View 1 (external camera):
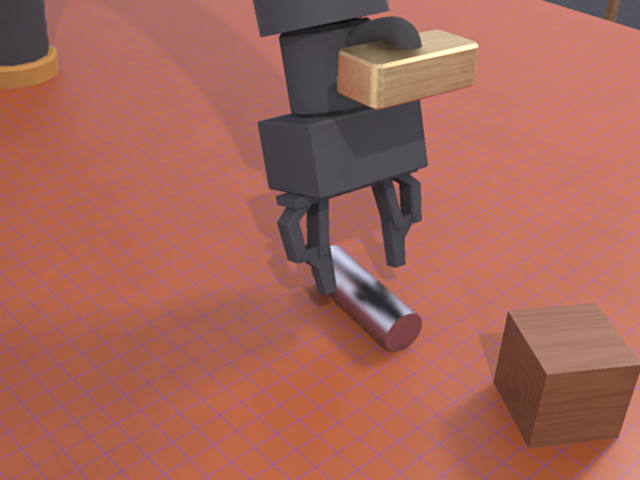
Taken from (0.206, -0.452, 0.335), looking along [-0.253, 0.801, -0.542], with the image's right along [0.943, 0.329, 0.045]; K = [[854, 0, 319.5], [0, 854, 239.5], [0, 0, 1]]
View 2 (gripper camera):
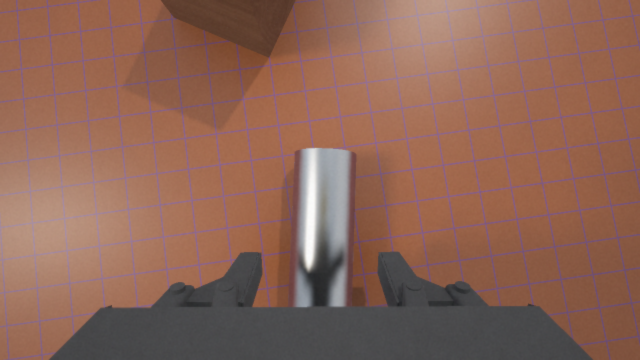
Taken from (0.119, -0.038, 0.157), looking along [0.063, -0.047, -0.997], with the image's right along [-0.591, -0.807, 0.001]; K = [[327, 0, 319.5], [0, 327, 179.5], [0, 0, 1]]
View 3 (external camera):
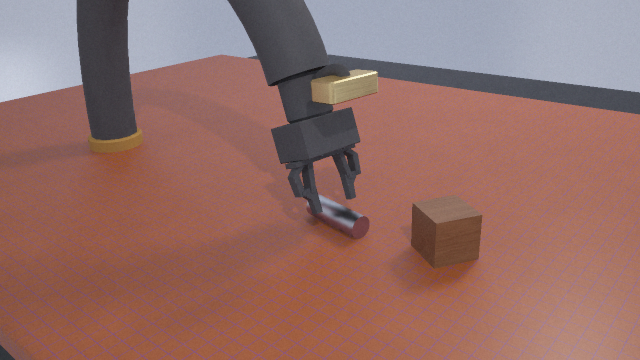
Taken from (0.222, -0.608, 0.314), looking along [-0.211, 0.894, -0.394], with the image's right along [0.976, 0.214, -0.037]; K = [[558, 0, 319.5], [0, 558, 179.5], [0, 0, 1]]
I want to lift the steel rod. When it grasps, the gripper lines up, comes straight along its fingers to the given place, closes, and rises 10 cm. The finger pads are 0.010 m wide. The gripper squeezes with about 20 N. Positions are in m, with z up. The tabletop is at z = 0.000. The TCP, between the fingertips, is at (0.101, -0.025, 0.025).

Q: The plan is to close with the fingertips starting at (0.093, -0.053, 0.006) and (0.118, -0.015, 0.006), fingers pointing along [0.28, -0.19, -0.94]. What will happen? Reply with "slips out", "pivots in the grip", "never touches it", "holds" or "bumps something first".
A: holds
